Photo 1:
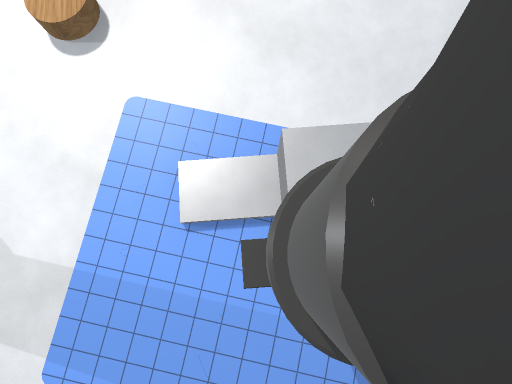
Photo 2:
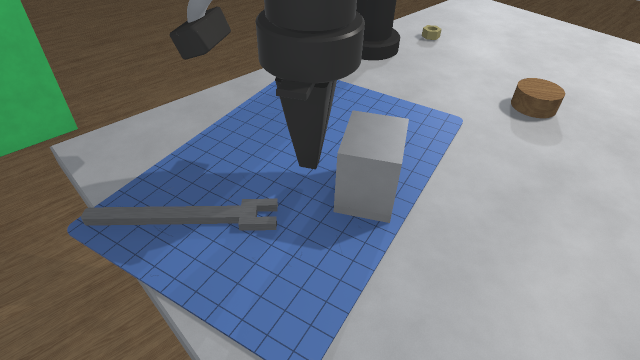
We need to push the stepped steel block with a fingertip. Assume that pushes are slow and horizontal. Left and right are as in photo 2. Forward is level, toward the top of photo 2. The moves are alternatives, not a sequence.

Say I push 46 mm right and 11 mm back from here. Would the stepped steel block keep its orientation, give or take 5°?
Yes

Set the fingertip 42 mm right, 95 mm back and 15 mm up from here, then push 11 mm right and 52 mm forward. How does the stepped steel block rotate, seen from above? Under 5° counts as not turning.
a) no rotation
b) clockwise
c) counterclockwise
a

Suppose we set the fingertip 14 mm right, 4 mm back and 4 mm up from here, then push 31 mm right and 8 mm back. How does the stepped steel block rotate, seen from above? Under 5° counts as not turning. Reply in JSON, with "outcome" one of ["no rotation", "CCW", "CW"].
{"outcome": "no rotation"}

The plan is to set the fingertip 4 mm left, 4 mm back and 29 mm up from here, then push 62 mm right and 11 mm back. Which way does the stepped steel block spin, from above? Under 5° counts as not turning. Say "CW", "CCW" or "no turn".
no turn

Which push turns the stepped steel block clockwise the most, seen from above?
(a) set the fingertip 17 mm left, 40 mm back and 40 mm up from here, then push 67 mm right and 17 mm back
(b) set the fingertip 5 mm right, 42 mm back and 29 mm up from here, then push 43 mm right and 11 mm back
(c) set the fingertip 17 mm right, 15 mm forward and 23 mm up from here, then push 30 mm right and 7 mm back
(c)

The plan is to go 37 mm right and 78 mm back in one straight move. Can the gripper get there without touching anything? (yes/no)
no

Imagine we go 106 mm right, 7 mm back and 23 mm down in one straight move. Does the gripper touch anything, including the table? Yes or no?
Yes

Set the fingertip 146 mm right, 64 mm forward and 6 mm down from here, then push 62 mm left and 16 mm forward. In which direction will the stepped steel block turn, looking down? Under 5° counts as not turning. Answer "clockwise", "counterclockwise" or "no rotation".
counterclockwise
